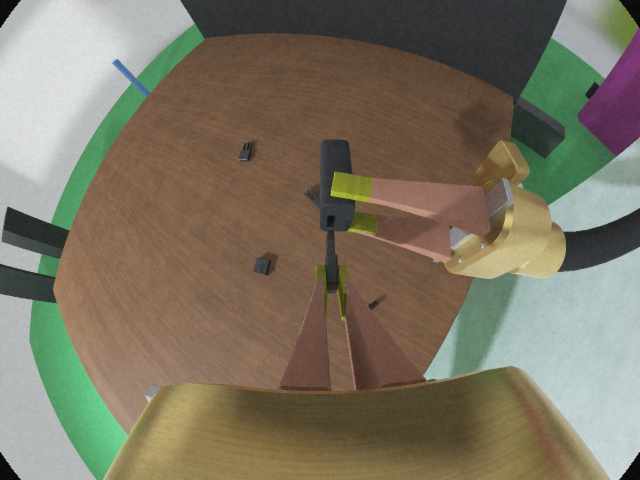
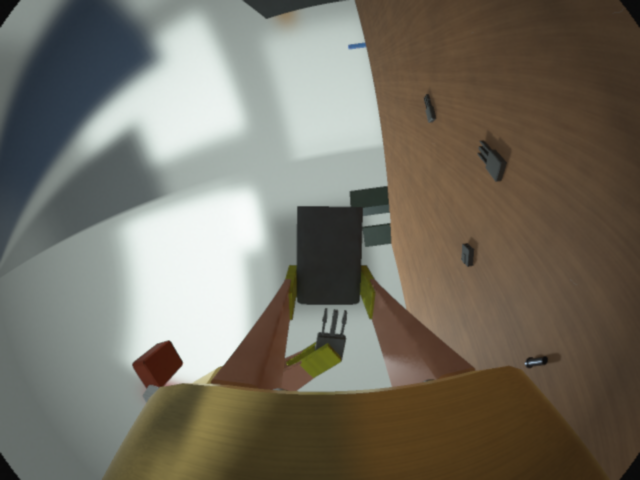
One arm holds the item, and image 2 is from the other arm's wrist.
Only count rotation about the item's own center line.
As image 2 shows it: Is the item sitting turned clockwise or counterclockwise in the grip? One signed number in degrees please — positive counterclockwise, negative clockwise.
0
